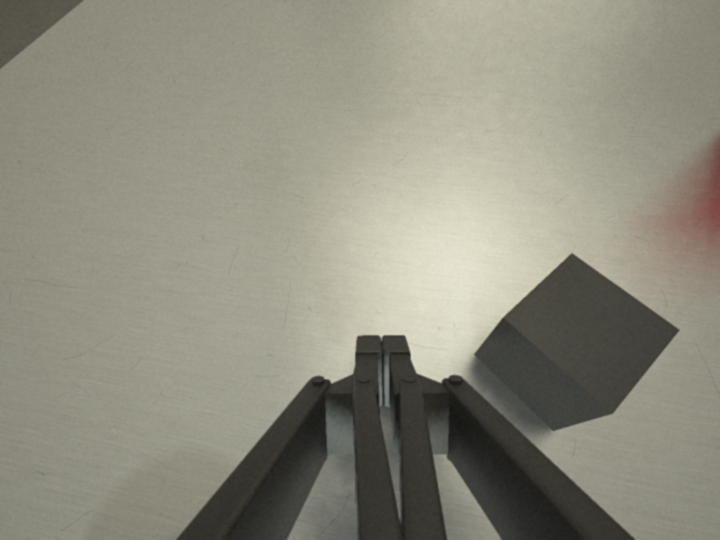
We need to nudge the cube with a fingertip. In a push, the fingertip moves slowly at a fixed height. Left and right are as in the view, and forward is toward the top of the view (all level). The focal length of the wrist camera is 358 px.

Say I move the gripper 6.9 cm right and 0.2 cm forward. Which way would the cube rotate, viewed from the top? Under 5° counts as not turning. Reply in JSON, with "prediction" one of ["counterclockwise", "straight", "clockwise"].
{"prediction": "clockwise"}
